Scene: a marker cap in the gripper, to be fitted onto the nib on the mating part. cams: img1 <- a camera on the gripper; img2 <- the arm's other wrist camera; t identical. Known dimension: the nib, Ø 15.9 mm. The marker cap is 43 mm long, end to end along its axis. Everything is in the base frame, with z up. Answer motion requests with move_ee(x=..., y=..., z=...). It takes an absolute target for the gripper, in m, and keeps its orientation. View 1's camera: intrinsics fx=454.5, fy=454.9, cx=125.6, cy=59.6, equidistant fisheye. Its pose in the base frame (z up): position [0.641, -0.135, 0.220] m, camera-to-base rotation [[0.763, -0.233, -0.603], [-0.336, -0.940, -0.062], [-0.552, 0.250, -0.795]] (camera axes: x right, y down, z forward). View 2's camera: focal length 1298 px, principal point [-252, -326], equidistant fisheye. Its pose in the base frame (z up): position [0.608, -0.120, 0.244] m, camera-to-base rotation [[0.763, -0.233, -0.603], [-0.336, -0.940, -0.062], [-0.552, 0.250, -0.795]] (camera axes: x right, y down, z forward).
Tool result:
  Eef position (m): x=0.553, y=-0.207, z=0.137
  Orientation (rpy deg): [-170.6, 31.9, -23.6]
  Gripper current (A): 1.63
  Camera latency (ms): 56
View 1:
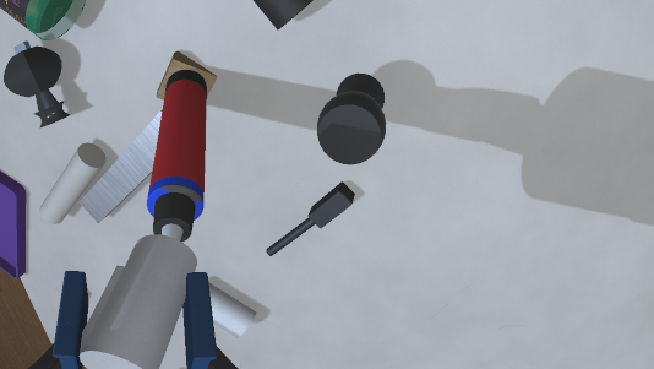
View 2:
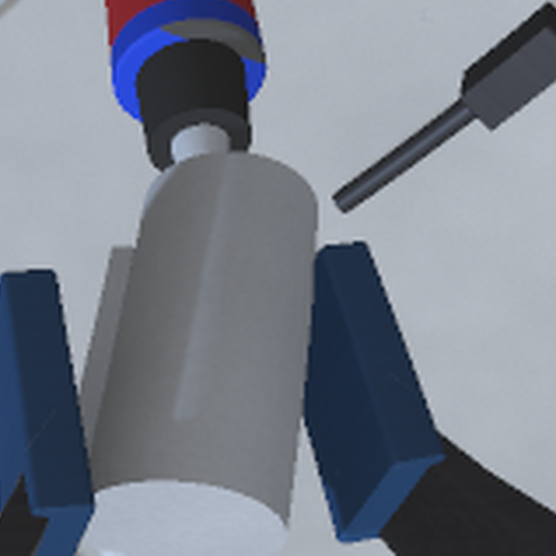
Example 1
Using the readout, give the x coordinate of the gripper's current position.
0.553
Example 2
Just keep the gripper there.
move_ee(x=0.553, y=-0.207, z=0.137)
